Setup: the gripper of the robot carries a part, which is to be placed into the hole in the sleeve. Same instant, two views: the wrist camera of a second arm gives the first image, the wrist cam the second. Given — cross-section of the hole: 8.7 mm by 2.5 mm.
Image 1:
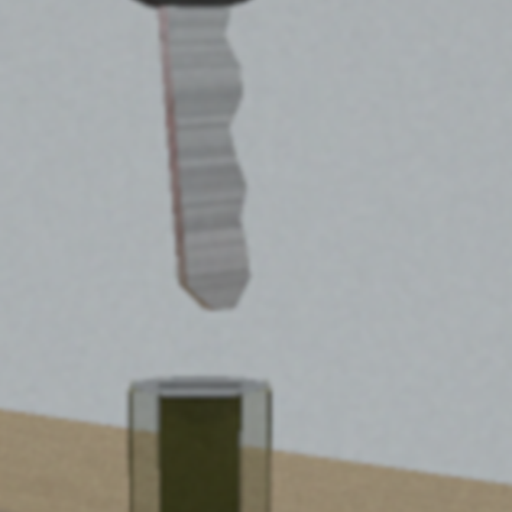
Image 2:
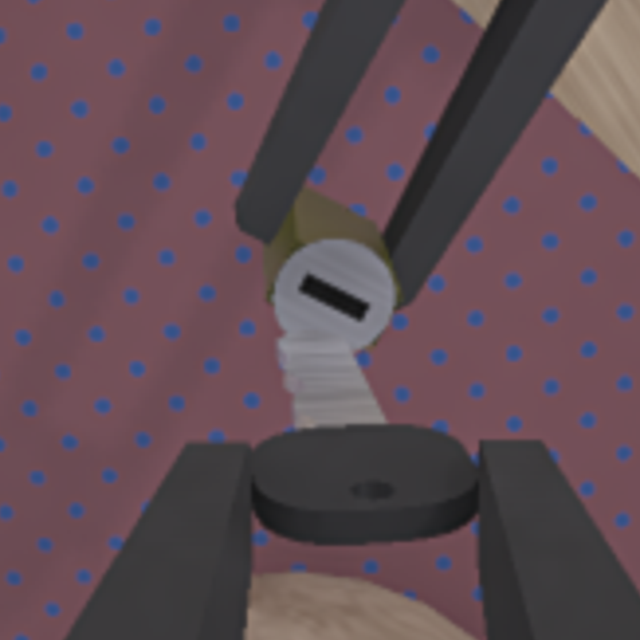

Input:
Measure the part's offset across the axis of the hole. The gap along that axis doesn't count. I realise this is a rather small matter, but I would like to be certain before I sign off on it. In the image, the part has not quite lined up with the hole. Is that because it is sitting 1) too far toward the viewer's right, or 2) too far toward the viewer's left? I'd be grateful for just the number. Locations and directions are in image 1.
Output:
1
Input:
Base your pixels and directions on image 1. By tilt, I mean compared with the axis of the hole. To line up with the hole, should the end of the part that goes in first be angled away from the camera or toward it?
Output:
toward
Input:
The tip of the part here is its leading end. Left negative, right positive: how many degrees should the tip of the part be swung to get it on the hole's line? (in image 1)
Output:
-4°
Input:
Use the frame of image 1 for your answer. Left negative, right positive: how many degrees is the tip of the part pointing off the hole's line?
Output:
4°
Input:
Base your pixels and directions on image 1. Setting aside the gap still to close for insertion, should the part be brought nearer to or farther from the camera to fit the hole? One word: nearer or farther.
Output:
nearer
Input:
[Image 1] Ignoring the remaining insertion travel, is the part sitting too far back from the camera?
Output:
Yes.
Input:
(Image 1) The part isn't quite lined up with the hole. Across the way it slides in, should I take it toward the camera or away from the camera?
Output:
toward
